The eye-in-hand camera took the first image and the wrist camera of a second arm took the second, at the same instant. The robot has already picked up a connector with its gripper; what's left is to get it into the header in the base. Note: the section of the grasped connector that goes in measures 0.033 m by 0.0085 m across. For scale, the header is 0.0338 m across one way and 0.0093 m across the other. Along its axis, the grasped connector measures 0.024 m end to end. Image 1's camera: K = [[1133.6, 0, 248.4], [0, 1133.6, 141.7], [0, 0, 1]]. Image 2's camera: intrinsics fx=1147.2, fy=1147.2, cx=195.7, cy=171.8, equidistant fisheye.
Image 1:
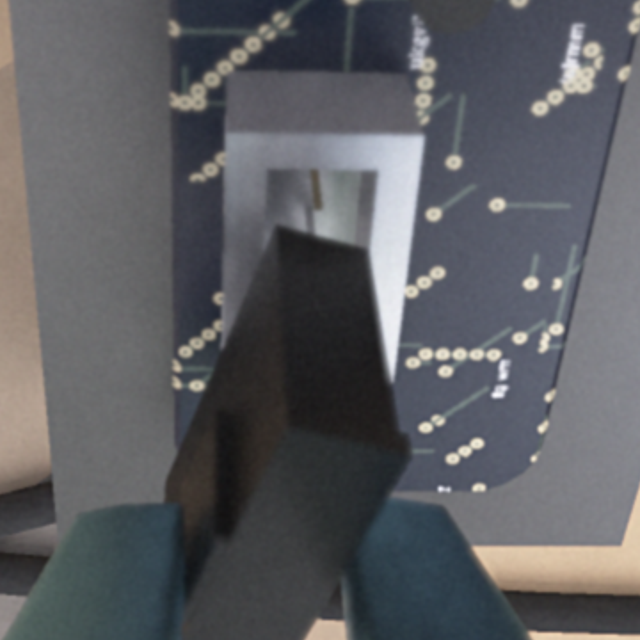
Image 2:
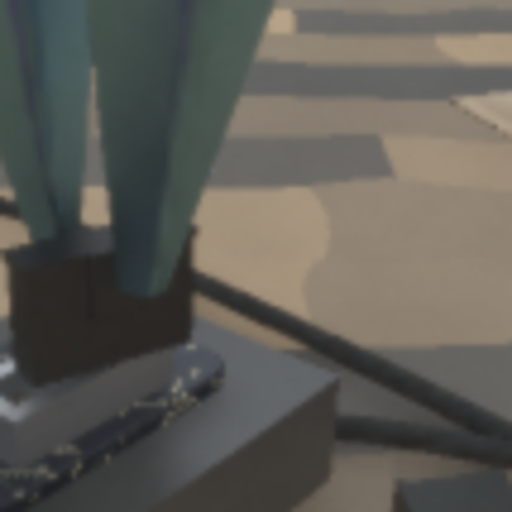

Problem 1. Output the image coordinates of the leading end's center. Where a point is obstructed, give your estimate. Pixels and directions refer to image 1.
(260, 371)
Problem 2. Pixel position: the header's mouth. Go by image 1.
(311, 325)
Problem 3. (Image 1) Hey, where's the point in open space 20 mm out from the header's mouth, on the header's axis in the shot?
(328, 500)
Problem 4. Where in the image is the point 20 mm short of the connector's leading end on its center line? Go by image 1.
(264, 552)
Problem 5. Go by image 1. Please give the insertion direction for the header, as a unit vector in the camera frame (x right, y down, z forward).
[-0.02, -0.53, 0.85]
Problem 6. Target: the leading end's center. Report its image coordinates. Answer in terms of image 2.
(104, 355)
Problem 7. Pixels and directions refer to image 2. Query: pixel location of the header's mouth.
(67, 360)
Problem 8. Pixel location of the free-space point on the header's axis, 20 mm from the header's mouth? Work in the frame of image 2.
(63, 263)
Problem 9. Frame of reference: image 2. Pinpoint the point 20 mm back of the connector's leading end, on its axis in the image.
(101, 258)
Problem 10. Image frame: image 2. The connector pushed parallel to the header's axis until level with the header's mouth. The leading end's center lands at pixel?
(104, 358)
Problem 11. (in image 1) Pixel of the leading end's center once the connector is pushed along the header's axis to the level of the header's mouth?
(259, 366)
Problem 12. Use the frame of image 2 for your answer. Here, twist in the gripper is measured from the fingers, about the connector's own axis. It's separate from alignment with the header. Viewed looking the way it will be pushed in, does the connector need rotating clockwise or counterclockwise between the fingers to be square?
counterclockwise
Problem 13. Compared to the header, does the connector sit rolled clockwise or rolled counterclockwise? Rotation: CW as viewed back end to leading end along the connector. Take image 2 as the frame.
Clockwise
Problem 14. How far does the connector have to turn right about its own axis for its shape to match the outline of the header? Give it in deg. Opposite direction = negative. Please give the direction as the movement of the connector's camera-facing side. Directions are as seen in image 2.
17
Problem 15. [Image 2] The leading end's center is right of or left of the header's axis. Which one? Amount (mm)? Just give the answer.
Right, 6.8 mm
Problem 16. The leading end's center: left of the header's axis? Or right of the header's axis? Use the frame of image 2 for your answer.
Right
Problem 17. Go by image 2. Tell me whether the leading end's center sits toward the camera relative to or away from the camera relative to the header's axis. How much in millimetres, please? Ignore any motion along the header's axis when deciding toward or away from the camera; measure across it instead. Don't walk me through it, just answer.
Away, 0.1 mm
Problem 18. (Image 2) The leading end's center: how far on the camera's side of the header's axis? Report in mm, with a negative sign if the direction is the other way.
-0.1
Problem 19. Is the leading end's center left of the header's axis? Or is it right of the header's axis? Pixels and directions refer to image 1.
Left
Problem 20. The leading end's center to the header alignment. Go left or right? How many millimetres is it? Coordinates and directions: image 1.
Right, 5.0 mm
